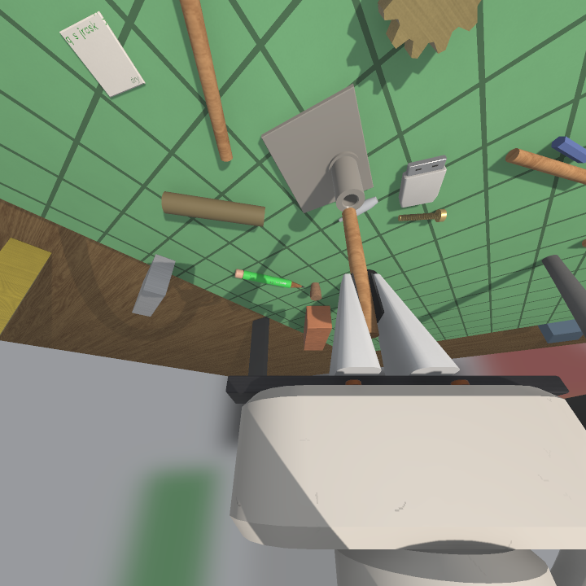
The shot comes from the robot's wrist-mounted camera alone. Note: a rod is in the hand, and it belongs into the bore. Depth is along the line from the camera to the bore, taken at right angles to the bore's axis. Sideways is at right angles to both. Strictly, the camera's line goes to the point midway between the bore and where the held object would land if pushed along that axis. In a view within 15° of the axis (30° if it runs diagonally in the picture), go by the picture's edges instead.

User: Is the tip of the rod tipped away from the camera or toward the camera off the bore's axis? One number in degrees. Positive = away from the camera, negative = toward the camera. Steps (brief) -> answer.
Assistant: Tip at [348, 213]
50 mm back along its center line: [359, 278]
If it were straight, that would be at [360, 279]
The difference has a component of 1.1 px toward the camera
At about 0.94 px/mm, that's 1.1 / 0.94 = 1.2 mm
Its rear end leans asin(1.2 / 50) = 1° that way, so its tip points away from the camera
=> 1

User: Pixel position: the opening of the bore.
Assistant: [350, 201]

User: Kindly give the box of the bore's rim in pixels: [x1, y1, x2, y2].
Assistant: [343, 195, 357, 207]

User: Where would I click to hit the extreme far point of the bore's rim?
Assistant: [351, 206]

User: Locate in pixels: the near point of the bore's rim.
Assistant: [349, 195]

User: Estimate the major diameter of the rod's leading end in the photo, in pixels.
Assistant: 14

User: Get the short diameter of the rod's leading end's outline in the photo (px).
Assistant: 10

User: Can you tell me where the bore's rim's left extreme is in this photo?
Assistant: [343, 203]

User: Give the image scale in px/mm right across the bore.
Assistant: 1.6

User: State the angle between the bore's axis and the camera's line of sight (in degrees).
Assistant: 42

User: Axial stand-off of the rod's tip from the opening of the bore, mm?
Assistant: 11.6 mm

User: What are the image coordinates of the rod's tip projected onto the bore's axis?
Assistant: [352, 213]

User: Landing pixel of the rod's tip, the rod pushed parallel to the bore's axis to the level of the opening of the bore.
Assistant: [346, 200]

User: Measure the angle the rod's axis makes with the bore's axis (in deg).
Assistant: 1
